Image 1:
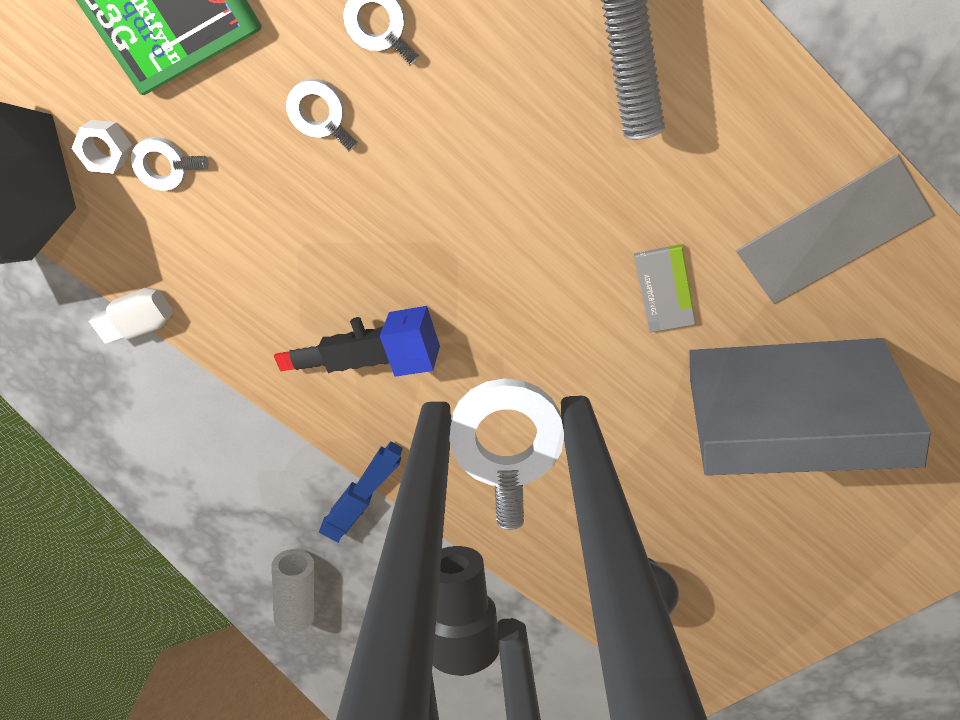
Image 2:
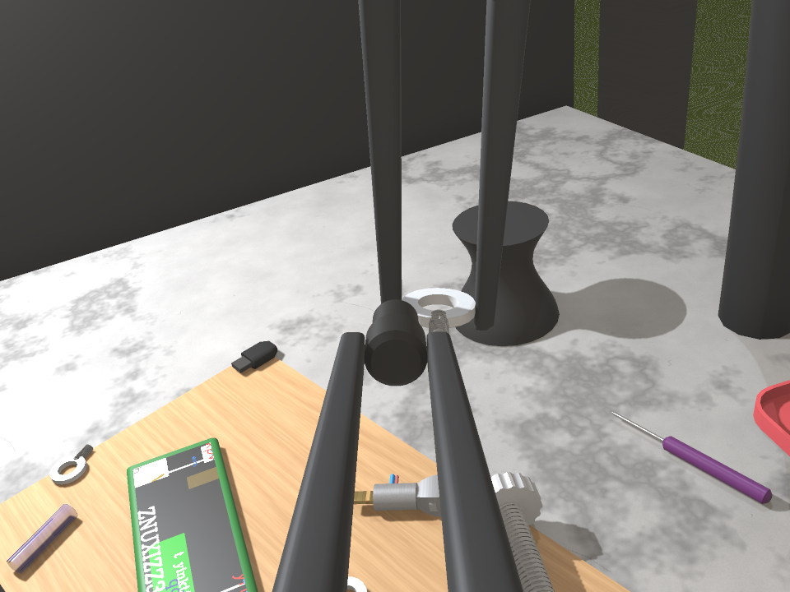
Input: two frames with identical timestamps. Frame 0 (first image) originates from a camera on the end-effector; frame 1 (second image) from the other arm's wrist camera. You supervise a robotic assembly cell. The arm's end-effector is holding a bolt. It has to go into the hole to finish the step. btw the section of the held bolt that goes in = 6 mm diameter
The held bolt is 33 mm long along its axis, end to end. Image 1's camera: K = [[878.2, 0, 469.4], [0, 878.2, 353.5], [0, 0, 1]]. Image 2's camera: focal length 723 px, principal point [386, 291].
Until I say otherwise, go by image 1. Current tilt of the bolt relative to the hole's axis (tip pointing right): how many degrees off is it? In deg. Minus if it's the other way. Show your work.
Tip at [510, 522]
30 mm back along its center line: [504, 395]
If it were straight, that would be at [498, 395]
The difference has a component of 6.7 px right
At about 5.01 px/mm, that's 6.7 / 5.01 = 1.3 mm
Its rear end leans asin(1.3 / 30) = 2° that way, so its tip points left
Answer: -2

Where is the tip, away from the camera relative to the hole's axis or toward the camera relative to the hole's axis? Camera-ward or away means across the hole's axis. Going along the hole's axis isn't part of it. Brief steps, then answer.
Image 1: tip at [510, 522], hole at [452, 564]
Image 2: tip at [439, 338], hole at [395, 320]
Let g be the gap along the axis, d the offset away from image 1's camera, and s the offset to the right in image 1
s ≈ 13.0 mm
In image 1 it looks 6.9 mm out along the axis: 0.81 g + 0.58 d - 0.02 s = 6.9
In image 2 it looks -5.3 mm out along the axis: 0.42 g - 0.9 d - 0.06 s = -5.3
Solving: g = 3.9 mm, d = 6.9 mm
Answer: away

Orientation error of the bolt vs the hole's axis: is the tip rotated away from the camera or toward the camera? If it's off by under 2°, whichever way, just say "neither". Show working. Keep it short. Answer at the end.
If it were straight, the bolt would be seen about 56° from end-on
It's seen about 56° from end-on
Its rear end leans 56 - 56 = 0°
Answer: neither

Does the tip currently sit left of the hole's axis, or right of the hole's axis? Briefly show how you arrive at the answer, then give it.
Tip at [510, 522], hole at [452, 564]
Gap along the axis ≈ 4.0 mm
Pushed straight in, it lands at [511, 538]
Its miss has a component of 61.4 px right
Scale that way ≈ 4.74 px/mm
Offset = 61.4 / 4.74 = 13.0 mm
Answer: right

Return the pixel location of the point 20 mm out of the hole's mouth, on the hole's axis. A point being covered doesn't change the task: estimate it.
[442, 480]

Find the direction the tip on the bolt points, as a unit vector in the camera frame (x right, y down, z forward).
[0.05, 0.92, 0.39]

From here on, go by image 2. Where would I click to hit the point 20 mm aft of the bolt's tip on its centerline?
[438, 309]

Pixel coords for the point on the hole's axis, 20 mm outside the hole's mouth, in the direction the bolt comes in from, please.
[395, 292]

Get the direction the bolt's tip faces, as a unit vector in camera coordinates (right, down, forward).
[-0.05, 0.39, -0.92]

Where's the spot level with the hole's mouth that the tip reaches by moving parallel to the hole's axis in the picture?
[440, 345]
